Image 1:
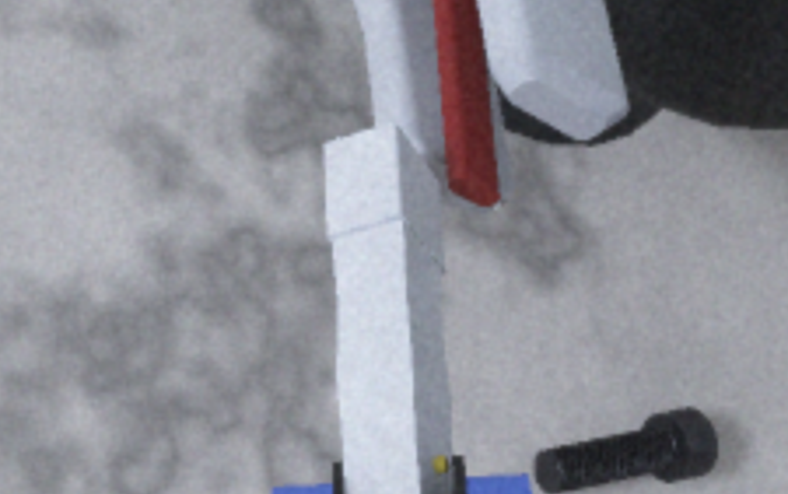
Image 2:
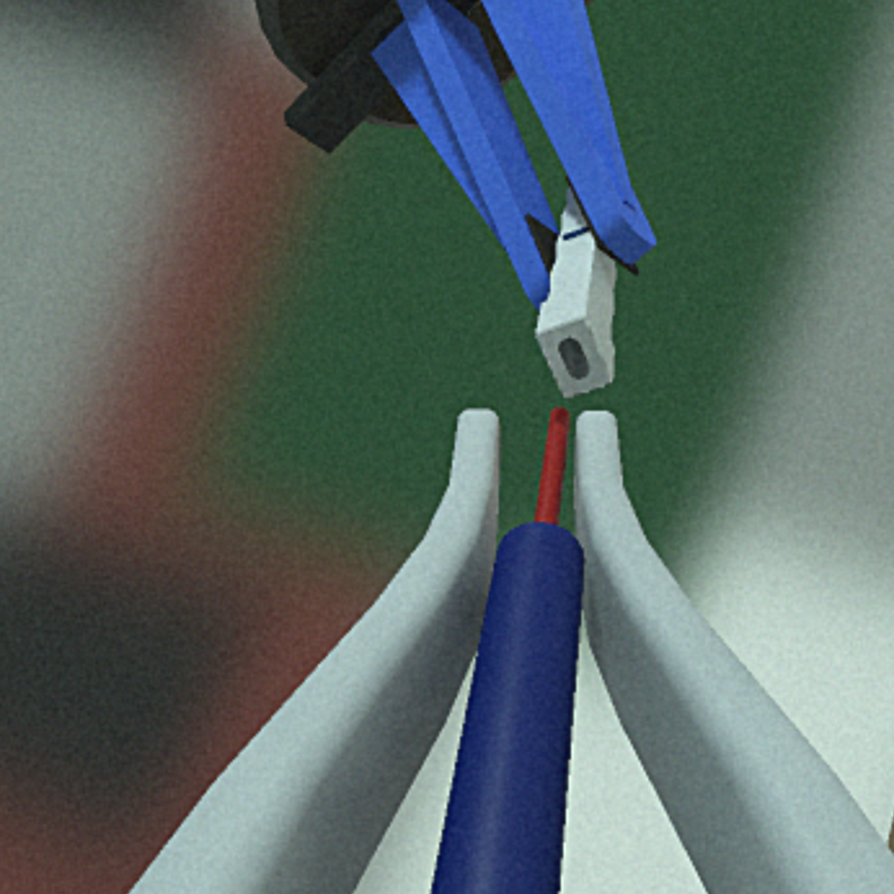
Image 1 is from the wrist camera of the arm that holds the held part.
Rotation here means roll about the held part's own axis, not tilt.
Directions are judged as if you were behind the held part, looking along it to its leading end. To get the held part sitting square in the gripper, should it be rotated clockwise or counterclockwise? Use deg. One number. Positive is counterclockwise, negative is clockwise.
-22

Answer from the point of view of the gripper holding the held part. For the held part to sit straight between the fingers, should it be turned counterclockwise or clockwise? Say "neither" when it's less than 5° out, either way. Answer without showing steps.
clockwise
